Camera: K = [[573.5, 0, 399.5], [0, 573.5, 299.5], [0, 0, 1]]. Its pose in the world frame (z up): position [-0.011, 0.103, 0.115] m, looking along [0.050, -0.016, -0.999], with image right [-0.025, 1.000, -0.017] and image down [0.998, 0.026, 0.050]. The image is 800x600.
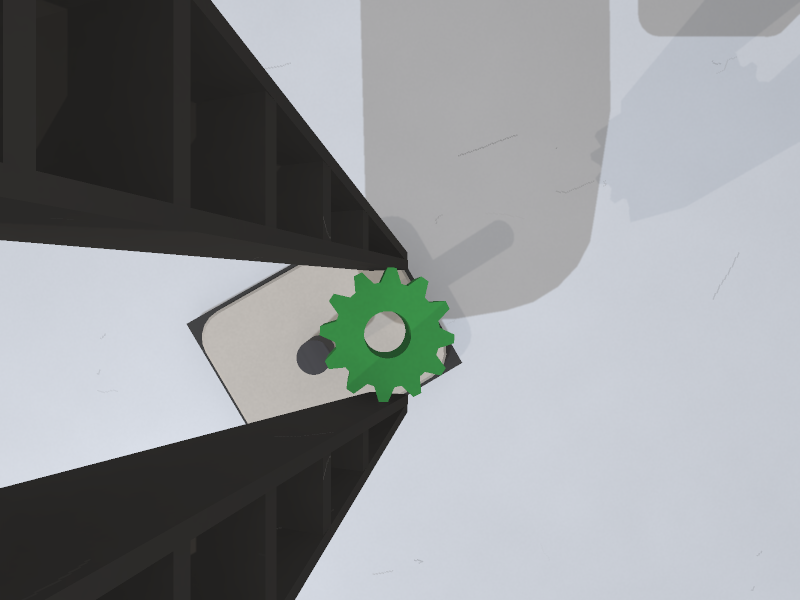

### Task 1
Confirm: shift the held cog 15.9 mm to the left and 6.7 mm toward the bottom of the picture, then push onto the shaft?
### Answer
Yes. It's already straight, so go ahead.
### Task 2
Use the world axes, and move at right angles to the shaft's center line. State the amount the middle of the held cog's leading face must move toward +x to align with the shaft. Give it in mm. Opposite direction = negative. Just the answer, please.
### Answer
7.0
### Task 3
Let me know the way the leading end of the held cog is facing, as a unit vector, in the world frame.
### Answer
[0.05, -0.09, -0.99]
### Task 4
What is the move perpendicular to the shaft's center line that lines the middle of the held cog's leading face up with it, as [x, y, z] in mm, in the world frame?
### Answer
[7.0, -15.7, 1.7]
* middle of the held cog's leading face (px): [384, 331]
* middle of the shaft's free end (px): [313, 357]
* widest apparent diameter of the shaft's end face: 35 px
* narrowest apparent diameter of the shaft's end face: 34 px
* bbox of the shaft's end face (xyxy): [296, 340, 331, 374]
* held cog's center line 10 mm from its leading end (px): [386, 333]
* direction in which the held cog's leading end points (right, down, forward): [-0.08, 0.00, 1.00]
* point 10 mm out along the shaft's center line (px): [310, 362]
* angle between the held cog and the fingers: 27.5°
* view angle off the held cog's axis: 4.2°
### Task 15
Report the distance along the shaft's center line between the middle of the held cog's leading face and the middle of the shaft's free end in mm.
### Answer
Hard to tell from nearly end-on: roughly 5 to 19 mm. A side view would settle it.
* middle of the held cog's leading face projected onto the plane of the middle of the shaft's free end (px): [382, 328]
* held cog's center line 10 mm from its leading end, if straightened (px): [386, 333]
